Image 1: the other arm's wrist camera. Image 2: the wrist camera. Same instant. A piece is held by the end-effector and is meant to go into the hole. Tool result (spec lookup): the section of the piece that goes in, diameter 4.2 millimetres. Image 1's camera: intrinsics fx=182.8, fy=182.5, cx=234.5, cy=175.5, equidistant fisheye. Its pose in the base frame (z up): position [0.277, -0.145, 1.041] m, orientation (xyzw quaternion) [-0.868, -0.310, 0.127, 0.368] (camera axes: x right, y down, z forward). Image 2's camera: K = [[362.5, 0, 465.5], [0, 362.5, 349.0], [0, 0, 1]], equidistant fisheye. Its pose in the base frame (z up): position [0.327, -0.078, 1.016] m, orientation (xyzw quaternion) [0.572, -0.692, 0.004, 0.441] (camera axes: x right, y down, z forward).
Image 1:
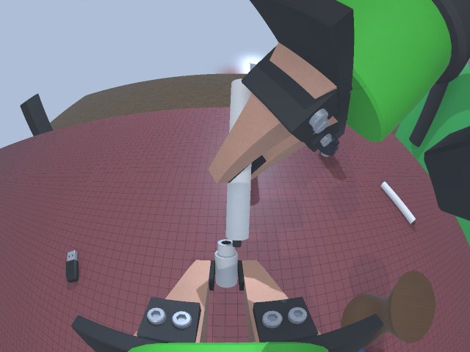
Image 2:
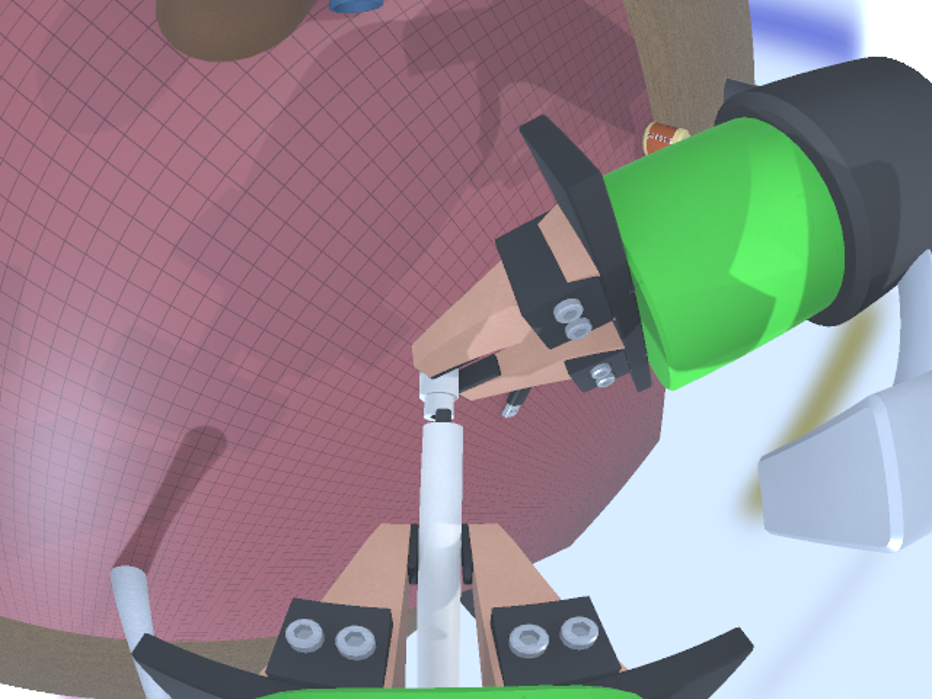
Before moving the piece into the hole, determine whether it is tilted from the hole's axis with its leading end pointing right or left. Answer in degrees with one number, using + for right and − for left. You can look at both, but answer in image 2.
+2.1

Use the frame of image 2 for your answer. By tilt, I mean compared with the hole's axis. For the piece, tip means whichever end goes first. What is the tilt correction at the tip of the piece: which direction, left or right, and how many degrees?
Left, 2.1°

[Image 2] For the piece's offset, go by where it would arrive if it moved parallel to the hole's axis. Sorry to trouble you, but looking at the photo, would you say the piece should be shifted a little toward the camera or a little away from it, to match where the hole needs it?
away

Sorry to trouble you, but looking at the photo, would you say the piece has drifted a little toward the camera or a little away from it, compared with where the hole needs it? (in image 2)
toward

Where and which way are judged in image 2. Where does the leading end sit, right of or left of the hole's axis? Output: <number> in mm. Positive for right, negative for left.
+1

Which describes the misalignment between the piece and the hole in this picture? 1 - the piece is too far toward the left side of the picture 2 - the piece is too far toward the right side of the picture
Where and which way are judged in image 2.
2

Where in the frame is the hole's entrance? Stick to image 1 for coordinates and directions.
(226,242)

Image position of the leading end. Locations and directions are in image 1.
(236,246)

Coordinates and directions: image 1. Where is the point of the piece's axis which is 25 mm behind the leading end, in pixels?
(238,193)

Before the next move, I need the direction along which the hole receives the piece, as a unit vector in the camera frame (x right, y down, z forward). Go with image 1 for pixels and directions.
[-0.01, 1.00, 0.04]

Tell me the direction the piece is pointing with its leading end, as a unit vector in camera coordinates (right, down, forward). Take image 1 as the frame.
[-0.03, 1.00, 0.01]

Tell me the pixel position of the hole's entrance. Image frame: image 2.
(438,417)

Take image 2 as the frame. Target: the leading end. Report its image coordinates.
(443,410)

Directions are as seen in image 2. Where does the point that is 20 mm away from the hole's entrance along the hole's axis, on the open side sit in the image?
(439,487)

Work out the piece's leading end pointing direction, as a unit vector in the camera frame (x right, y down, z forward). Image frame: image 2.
[0.01, -0.88, 0.47]

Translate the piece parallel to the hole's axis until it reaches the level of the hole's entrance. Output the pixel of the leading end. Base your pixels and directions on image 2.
(443,409)

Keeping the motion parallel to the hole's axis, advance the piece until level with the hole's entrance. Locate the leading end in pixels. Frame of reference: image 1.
(236,246)

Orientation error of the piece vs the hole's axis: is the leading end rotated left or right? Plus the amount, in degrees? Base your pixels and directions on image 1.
1.3° left

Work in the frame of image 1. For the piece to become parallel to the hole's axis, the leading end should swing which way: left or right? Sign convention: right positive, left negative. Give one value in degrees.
+1.3
